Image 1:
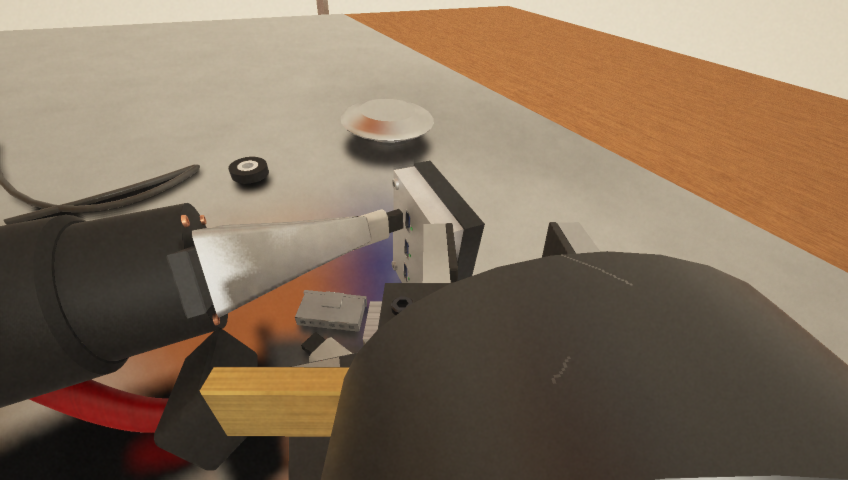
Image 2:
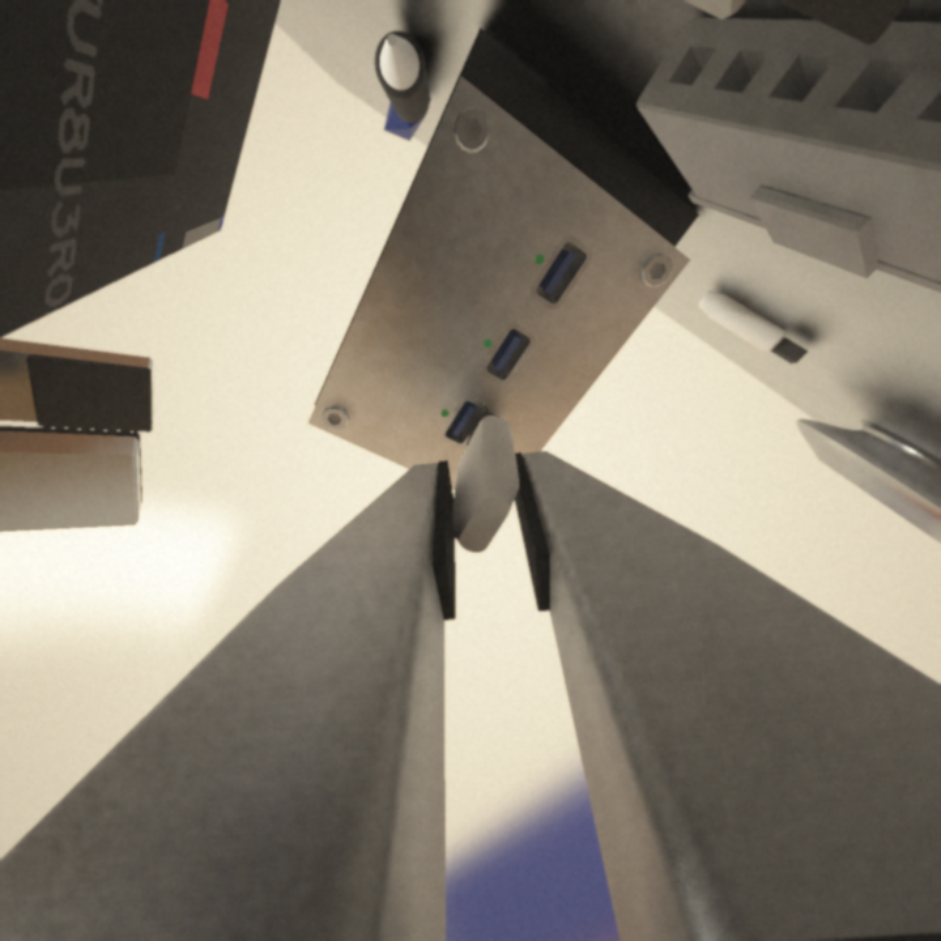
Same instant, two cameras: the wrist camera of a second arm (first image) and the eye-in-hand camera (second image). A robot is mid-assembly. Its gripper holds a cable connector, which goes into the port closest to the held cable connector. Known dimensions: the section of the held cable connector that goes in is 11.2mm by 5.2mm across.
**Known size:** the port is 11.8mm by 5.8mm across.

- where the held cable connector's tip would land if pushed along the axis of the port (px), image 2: (483, 428)
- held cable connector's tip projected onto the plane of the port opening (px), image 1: (404, 217)
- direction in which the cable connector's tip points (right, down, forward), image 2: [0.04, -0.46, 0.89]
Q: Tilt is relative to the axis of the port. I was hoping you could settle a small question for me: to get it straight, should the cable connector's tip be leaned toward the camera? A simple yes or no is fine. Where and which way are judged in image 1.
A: Yes
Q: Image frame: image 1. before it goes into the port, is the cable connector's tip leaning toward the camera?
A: no
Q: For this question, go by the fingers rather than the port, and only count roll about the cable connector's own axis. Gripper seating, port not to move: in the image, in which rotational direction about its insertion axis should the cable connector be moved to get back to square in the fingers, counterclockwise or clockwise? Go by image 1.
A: Counterclockwise
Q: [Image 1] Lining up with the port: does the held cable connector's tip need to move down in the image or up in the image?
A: down
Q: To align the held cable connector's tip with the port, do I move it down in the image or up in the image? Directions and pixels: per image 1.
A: down
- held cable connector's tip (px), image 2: (483, 432)
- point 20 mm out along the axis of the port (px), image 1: (372, 230)
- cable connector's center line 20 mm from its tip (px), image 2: (483, 469)
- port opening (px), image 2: (464, 422)
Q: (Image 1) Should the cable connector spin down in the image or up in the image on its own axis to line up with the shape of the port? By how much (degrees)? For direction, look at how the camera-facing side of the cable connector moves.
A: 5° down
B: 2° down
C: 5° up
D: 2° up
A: A
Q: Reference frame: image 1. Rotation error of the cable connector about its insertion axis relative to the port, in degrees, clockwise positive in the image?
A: -5
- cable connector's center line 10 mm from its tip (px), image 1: (384, 224)
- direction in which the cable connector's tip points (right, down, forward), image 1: [0.87, -0.32, 0.39]
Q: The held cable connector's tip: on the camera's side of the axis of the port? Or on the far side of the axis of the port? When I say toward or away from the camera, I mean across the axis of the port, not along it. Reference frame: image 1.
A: far side
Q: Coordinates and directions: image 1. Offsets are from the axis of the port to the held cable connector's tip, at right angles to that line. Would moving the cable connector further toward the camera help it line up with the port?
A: Yes
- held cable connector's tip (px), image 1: (401, 218)
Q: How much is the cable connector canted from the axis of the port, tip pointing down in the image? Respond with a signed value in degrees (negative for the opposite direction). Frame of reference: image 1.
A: -5
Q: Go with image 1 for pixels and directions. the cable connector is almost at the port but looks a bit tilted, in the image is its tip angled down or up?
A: its tip is angled up.
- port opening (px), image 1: (407, 222)
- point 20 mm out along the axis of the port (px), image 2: (468, 464)
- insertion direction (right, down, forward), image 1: [0.91, -0.23, 0.33]
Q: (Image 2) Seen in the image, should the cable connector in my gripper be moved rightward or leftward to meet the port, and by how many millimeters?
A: Leftward, 4.7 mm
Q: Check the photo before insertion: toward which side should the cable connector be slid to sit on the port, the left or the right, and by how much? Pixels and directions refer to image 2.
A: The left, 4.7 mm
